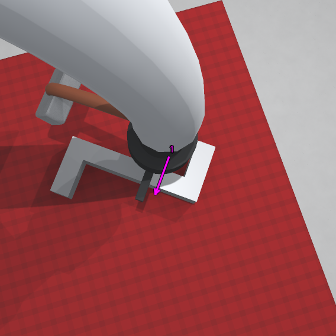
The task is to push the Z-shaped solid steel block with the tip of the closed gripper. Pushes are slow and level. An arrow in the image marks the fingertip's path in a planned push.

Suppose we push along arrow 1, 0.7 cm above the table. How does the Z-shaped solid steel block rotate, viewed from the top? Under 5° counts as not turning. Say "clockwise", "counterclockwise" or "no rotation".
clockwise

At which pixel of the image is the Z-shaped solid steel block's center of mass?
[133, 170]

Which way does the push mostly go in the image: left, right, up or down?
down

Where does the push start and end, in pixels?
From [168, 157] to [155, 194]
